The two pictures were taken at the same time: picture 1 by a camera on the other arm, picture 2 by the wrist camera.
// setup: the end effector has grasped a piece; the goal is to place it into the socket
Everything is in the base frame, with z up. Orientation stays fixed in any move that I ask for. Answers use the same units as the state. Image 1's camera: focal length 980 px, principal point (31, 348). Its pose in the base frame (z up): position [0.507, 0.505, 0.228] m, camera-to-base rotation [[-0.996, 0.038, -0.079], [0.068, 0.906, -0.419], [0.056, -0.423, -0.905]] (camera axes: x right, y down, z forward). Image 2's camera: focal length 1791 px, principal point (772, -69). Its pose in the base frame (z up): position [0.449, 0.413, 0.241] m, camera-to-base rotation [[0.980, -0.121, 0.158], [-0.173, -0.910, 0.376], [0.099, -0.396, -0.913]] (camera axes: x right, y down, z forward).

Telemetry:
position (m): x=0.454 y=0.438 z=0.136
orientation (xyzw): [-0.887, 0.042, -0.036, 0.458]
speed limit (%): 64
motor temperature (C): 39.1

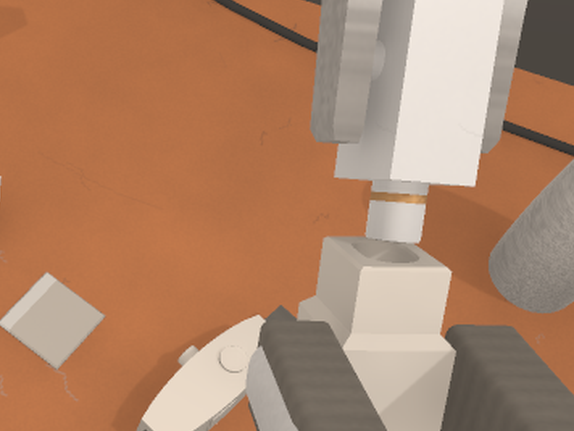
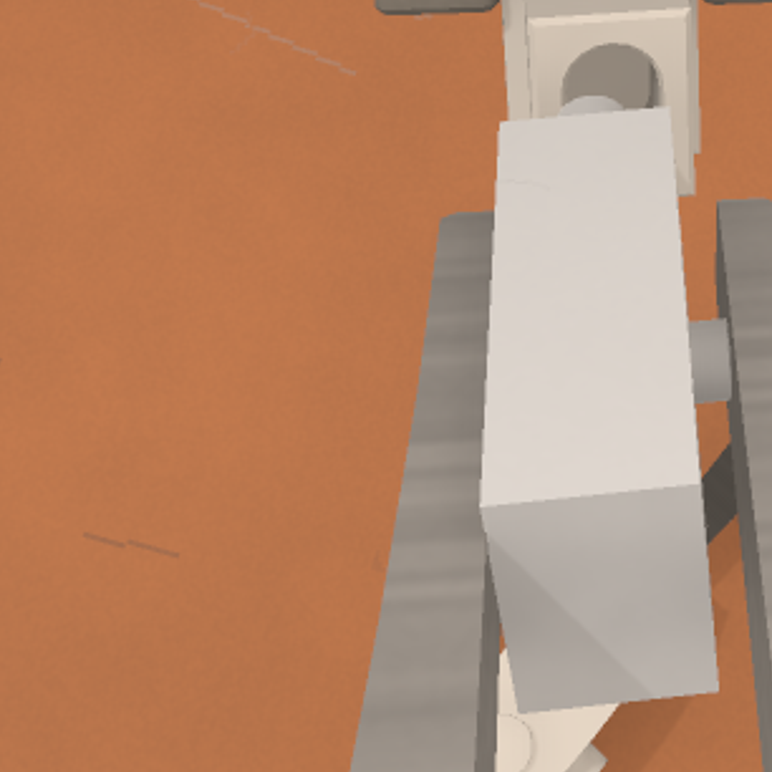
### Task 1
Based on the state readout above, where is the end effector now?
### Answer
x=0.454 y=0.438 z=0.136
